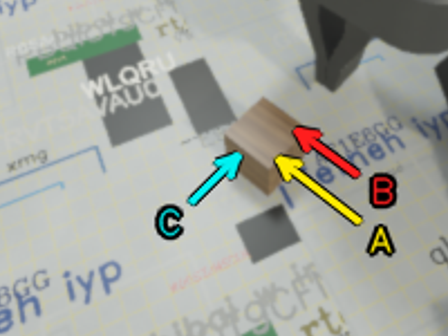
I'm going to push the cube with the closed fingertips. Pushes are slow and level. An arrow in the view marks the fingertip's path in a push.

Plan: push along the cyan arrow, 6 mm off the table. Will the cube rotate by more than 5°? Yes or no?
Yes
